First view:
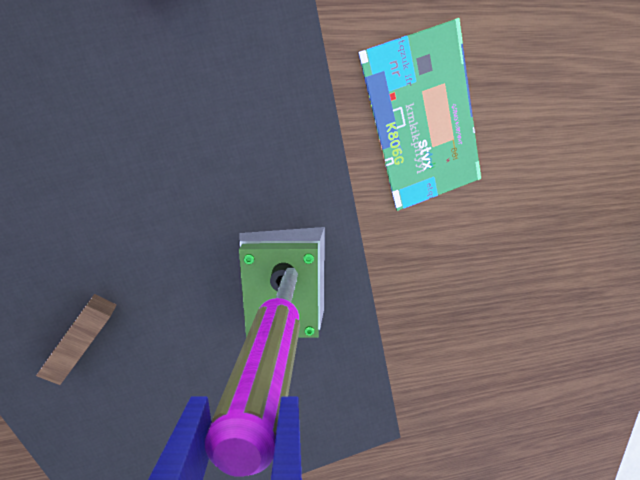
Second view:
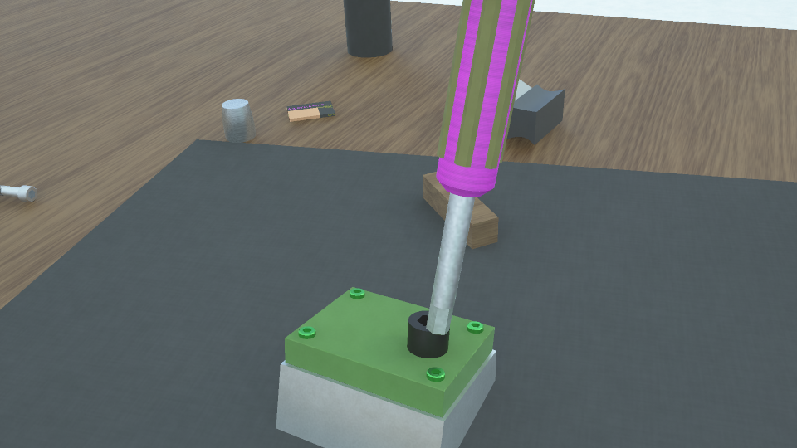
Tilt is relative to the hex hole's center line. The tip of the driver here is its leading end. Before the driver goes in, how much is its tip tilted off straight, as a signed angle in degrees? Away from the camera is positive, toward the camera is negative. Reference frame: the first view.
+4°
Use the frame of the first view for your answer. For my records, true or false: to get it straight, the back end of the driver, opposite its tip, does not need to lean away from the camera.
False
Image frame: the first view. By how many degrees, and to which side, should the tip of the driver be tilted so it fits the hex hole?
4° to the left
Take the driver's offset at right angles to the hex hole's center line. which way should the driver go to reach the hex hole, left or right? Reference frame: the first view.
left
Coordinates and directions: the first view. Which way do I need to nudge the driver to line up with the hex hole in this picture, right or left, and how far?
Left, 4.1 mm
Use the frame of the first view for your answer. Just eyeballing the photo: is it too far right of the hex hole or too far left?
It's too far right.
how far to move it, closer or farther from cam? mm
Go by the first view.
farther, 5.9 mm
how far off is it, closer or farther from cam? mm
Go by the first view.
closer, 5.9 mm
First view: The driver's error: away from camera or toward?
Toward the camera.
